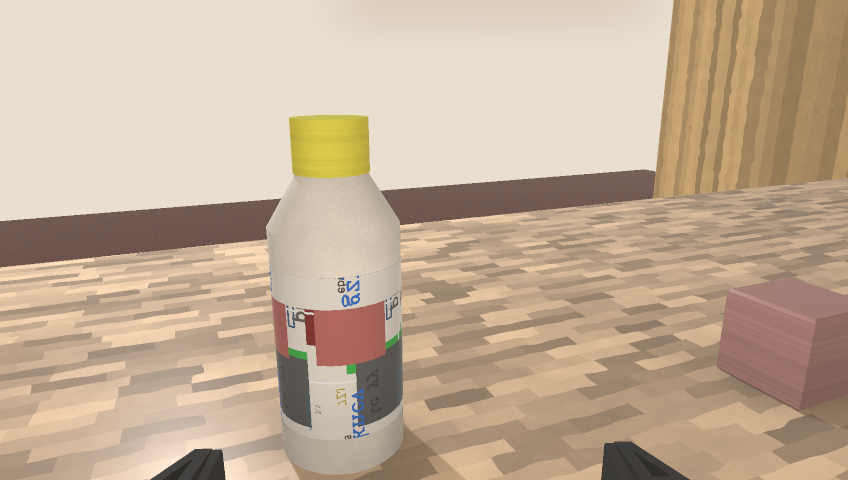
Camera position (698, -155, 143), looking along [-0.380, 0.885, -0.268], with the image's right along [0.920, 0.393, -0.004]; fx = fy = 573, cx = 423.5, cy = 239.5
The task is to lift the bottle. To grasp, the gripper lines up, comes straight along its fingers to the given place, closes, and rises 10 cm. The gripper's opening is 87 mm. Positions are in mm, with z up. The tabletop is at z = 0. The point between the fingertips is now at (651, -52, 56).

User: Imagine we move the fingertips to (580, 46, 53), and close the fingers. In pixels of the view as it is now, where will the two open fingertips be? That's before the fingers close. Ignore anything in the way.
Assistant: (254, 298) and (456, 296)

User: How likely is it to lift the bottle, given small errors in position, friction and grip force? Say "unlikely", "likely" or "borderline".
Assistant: likely
